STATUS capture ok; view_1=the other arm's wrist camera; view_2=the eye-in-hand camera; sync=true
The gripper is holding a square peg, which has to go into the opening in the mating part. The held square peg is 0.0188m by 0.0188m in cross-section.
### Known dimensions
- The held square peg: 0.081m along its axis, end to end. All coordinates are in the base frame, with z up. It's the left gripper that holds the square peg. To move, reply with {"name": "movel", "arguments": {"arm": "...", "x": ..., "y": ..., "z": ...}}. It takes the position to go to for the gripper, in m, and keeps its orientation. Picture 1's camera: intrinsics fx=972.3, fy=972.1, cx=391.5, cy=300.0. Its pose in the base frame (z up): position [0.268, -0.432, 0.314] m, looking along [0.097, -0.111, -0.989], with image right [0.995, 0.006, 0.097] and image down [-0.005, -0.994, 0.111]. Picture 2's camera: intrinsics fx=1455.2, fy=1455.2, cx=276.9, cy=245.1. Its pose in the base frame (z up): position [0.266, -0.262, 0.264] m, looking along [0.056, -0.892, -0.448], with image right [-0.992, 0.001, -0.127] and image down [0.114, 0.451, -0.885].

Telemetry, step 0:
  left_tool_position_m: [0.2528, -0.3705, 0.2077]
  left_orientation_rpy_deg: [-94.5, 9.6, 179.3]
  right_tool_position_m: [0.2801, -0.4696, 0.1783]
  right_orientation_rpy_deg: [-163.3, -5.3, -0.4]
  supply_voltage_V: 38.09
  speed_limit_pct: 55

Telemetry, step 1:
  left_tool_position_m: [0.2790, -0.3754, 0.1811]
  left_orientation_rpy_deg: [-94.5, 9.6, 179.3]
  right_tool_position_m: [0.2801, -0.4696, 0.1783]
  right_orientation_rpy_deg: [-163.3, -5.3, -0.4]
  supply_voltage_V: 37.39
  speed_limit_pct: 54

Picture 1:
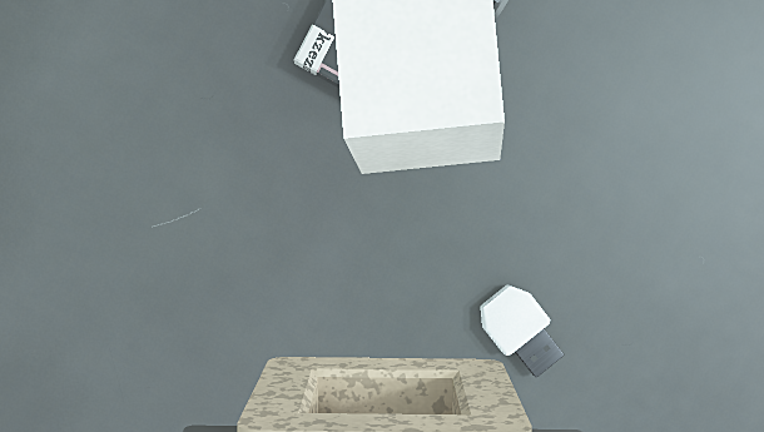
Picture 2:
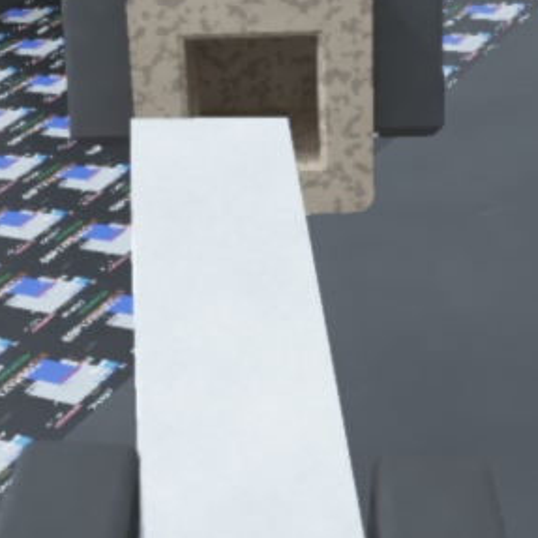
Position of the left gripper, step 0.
[0.2528, -0.3705, 0.2077]
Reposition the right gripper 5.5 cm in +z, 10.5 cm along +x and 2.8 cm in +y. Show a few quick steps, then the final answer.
Now at [0.2801, -0.4696, 0.1783]
Move by [0.1050, 0.0280, 0.0550]
x: 0.2801 + 0.1050 = 0.3851
y: -0.4696 + 0.0280 = -0.4416
z: 0.1783 + 0.0550 = 0.2333
Answer: {"name": "movel", "arguments": {"arm": "right", "x": 0.3851, "y": -0.4416, "z": 0.2333}}
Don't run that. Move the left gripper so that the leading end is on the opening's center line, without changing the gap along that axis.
{"name": "movel", "arguments": {"arm": "left", "x": 0.2740, "y": -0.3754, "z": 0.1811}}
